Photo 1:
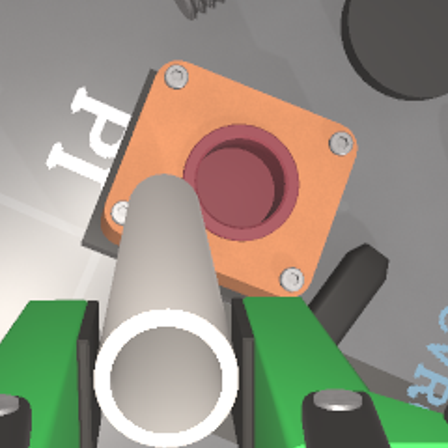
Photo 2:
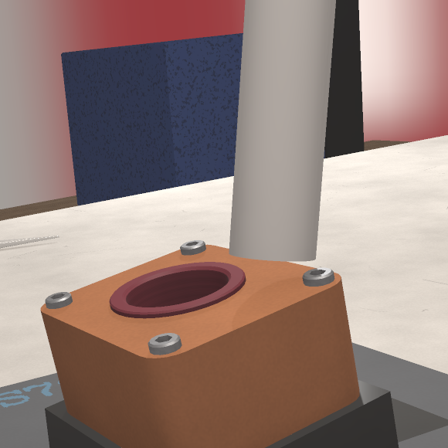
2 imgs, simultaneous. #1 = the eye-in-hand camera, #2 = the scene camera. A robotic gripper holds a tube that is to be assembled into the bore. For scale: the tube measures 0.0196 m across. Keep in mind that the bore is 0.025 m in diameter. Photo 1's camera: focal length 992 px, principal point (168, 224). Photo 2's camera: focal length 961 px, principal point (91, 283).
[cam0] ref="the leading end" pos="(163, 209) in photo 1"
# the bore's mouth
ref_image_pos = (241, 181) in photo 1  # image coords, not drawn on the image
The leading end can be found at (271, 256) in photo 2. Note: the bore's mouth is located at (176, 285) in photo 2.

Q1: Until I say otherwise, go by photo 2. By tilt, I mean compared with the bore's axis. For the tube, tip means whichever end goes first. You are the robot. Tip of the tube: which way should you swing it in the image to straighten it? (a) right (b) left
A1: a

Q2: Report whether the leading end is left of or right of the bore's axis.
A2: Right

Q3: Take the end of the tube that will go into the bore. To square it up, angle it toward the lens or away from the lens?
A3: Away from the lens

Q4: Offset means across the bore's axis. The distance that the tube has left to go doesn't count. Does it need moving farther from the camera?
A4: Yes.

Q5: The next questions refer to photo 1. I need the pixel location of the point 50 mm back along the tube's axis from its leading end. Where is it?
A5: (164, 247)

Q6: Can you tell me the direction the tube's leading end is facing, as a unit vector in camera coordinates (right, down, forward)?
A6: [-0.01, -0.18, 0.98]

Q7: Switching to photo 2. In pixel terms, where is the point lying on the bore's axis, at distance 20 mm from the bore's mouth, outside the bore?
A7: (158, 206)

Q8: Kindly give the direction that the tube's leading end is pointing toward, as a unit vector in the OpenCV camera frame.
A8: [-0.04, 0.99, 0.14]

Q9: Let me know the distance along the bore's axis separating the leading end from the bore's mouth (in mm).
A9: 4.6 mm

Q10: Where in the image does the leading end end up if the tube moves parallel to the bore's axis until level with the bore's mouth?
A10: (275, 274)

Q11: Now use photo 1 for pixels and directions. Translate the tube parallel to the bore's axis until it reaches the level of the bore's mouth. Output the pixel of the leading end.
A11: (162, 211)

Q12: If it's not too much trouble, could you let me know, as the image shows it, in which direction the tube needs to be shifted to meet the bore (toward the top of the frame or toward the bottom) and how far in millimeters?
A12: Toward the top of the frame, 8.8 mm

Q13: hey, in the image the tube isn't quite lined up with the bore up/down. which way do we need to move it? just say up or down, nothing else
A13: up
